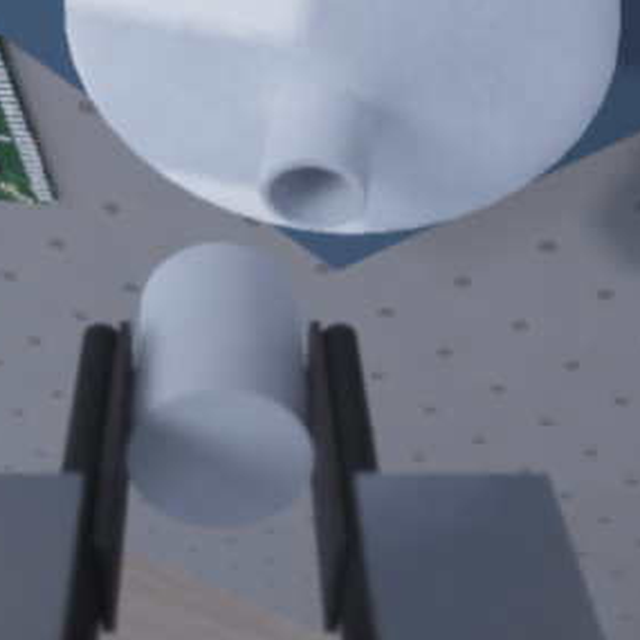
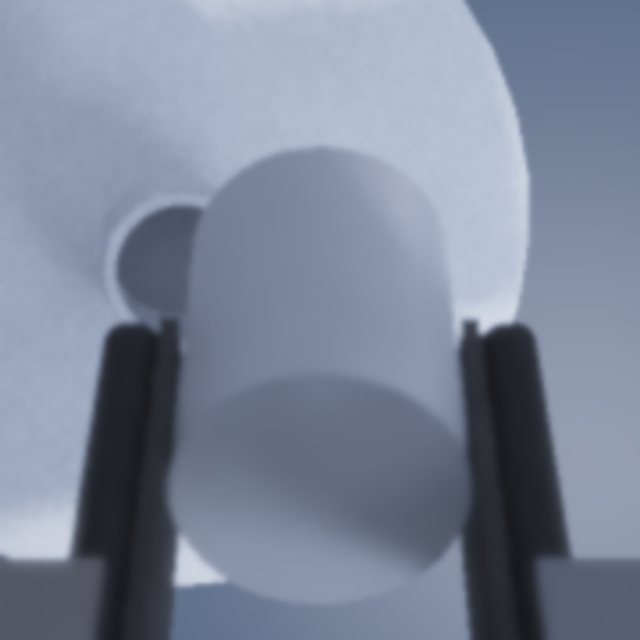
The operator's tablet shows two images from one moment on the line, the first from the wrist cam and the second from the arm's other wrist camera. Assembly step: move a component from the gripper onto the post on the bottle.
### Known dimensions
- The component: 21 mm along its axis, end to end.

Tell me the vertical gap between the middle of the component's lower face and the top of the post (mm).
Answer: 12.2 mm
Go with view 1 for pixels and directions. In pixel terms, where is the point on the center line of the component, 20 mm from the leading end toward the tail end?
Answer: (220, 452)
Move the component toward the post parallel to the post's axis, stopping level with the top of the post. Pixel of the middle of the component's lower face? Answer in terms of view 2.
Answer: (291, 227)
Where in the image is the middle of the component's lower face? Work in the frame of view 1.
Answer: (220, 309)
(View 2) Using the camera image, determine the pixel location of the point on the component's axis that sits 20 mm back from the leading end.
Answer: (320, 479)
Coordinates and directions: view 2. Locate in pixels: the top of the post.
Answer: (182, 271)
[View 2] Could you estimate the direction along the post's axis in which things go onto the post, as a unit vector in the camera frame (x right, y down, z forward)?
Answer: [-0.15, -0.29, 0.94]
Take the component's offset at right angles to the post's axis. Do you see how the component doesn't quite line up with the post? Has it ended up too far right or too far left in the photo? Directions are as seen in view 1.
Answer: It's ended up too far left.
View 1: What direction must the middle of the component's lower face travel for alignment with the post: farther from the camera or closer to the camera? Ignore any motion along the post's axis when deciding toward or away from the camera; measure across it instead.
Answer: closer
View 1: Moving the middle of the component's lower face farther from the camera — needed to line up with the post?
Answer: no
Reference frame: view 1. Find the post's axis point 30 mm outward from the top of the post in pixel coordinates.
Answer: (270, 483)
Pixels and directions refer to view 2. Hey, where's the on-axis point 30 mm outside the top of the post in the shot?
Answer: (231, 375)
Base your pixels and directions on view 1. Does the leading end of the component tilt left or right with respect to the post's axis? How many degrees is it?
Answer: left, 7°
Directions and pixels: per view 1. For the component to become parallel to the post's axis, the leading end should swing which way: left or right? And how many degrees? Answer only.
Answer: right, 7°
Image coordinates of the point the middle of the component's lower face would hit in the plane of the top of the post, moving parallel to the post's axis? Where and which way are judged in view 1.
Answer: (238, 205)
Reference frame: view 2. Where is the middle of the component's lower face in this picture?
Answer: (320, 256)
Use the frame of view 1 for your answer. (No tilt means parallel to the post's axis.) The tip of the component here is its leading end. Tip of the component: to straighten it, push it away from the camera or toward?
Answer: Toward
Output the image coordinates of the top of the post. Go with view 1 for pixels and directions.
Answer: (312, 196)
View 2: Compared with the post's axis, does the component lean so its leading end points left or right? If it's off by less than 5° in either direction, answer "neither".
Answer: right
